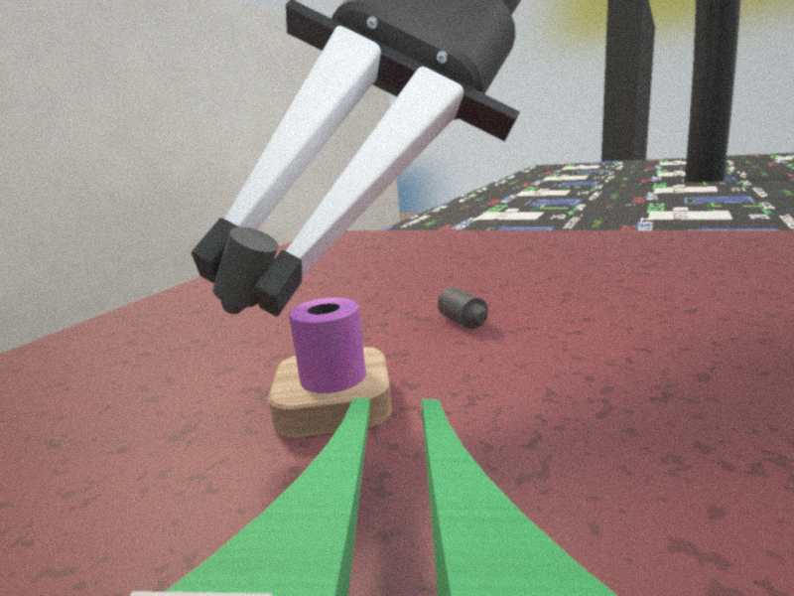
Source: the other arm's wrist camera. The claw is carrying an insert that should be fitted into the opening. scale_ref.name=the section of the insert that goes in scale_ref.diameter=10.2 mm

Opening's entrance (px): [323, 308]
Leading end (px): [231, 309]
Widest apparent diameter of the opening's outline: 34 px
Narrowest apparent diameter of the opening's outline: 11 px
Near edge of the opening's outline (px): [325, 313]
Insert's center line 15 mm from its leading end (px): [243, 273]
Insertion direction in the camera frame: [0.09, 0.94, 0.32]
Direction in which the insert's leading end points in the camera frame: [-0.40, 0.82, 0.41]
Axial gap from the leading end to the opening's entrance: 1.9 mm
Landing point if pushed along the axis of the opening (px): [232, 314]
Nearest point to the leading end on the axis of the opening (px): [322, 303]
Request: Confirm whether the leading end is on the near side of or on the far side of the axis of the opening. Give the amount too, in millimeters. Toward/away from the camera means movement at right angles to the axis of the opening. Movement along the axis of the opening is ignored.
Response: 11.3 mm to the far side
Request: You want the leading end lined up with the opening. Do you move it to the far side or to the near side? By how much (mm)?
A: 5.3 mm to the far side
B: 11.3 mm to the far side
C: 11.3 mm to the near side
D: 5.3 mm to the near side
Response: C
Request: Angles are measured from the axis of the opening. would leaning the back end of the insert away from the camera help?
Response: yes
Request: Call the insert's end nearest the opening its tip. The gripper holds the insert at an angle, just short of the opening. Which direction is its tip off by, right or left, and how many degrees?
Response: Left, 25 degrees
